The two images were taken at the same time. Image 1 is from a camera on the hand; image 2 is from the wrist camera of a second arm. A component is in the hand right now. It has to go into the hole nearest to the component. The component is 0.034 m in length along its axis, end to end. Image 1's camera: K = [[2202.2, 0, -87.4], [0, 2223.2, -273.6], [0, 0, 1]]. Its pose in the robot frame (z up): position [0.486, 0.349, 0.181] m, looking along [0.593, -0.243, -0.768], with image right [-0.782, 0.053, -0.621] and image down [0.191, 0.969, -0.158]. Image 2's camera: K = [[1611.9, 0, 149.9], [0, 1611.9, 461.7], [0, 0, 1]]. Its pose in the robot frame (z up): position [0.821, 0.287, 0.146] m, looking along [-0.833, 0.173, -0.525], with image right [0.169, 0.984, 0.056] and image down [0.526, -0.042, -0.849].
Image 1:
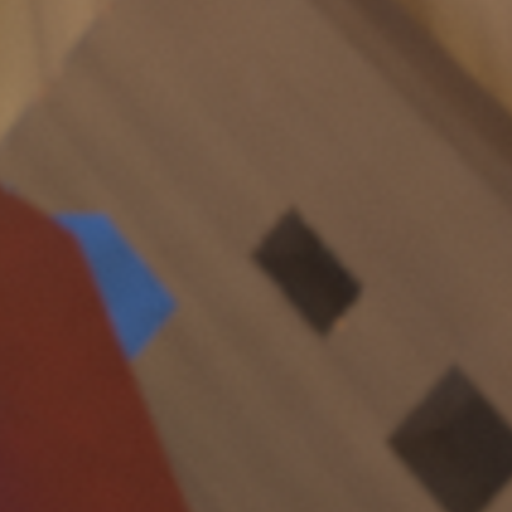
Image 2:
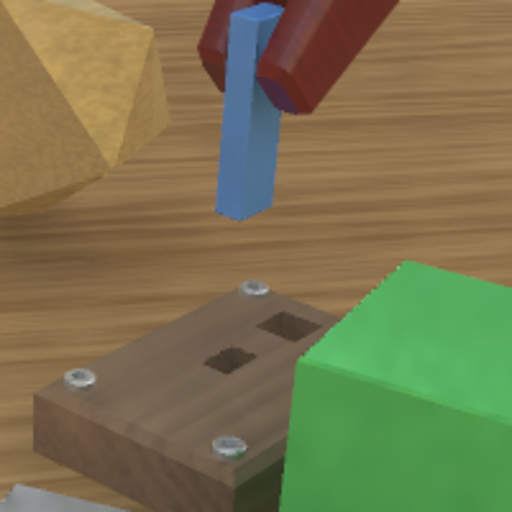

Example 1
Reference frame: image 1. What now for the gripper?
It's lined up and straight, so slide it straight in.
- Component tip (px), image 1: (121, 285)
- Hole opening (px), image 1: (306, 272)
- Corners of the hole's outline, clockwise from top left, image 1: (291, 205), (365, 289), (322, 340), (249, 255)
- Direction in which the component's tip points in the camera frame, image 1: [0.62, 0.16, 0.77]
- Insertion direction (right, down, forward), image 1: [0.62, 0.16, 0.77]
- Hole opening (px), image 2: (229, 359)
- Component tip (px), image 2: (243, 210)
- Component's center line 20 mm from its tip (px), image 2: (254, 94)
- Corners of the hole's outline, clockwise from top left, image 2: (200, 362), (232, 345), (258, 356), (227, 374)
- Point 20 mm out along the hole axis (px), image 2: (239, 255)
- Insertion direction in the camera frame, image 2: [-0.06, 0.85, 0.53]
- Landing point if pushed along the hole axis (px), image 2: (229, 359)
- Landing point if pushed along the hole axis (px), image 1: (307, 273)
